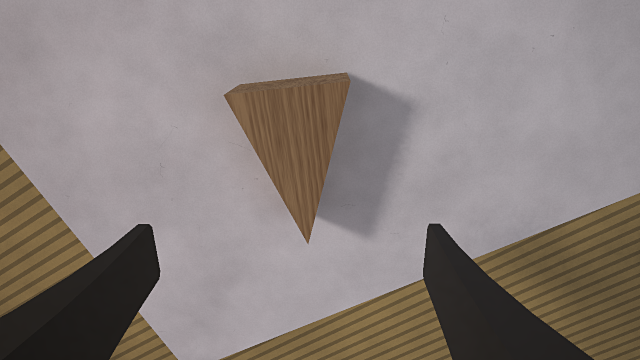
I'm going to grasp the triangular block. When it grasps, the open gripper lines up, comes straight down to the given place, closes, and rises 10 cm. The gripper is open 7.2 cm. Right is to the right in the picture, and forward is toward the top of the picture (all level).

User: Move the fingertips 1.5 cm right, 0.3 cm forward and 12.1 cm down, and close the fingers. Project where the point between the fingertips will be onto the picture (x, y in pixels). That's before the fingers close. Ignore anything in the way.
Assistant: (336, 129)

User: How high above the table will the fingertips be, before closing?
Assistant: 1.5 cm

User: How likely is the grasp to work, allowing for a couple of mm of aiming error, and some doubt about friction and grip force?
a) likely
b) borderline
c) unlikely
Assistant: c

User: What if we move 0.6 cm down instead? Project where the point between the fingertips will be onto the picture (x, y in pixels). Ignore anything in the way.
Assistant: (291, 237)

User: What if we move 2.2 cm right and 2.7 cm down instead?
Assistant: (364, 206)

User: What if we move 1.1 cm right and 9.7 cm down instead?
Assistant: (329, 146)
